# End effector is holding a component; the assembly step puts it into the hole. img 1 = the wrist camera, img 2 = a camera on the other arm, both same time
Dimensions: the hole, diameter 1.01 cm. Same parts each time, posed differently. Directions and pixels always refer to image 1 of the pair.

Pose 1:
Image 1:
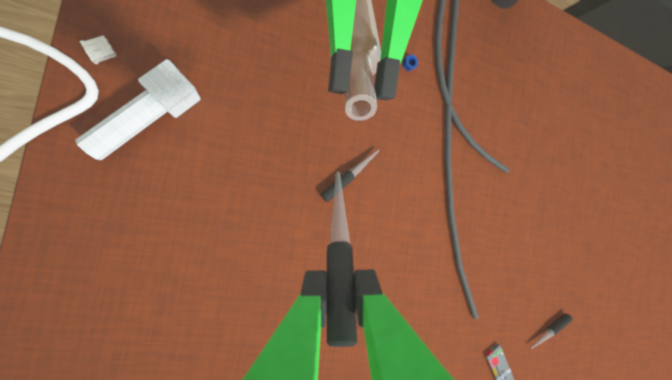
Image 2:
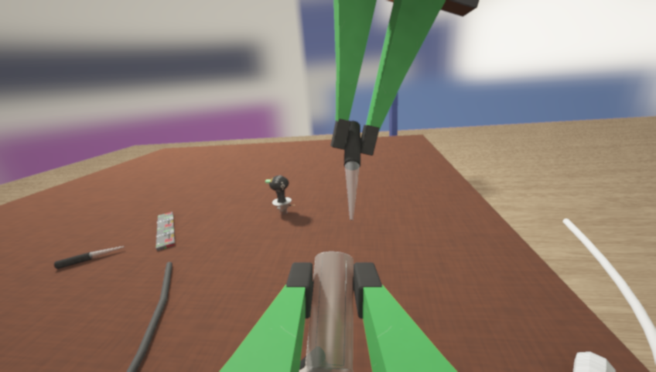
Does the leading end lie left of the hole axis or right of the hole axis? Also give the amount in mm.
12.8 mm left

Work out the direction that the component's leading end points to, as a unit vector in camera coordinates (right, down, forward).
[-0.02, -0.83, 0.55]

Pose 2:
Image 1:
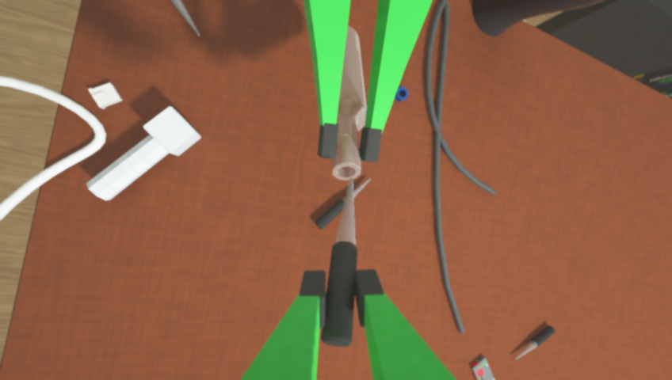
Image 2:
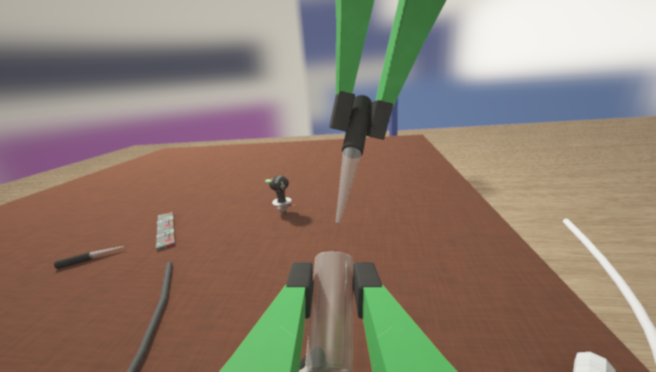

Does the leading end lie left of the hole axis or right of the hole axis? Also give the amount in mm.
2.3 mm right

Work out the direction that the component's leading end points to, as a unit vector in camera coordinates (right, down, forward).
[0.11, -0.77, 0.63]

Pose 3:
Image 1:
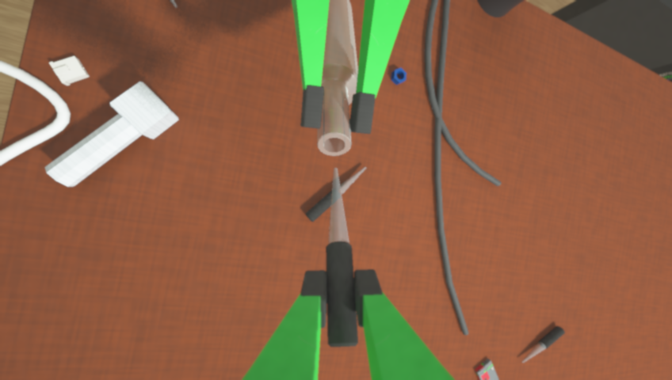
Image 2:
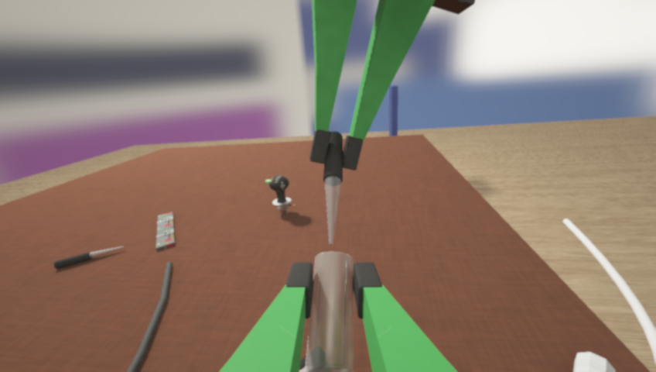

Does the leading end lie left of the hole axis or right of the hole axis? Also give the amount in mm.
0.3 mm right

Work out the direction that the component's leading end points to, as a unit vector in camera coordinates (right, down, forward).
[-0.04, -0.87, 0.49]
